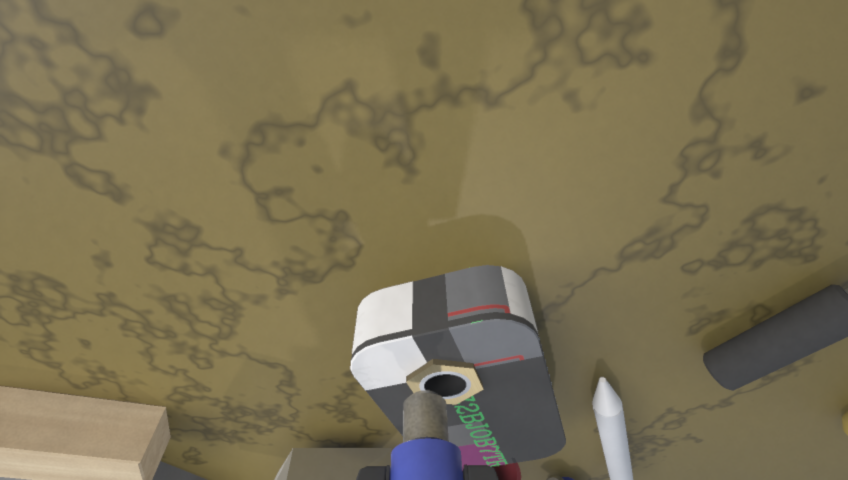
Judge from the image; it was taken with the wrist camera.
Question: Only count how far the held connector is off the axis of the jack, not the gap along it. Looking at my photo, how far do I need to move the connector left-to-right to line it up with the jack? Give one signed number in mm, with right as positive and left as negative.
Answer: +5.5 mm
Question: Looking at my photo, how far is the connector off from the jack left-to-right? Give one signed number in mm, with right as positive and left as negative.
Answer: -5.5 mm
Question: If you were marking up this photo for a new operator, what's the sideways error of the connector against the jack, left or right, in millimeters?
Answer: Left, 5.5 mm
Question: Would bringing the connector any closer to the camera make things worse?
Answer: Yes
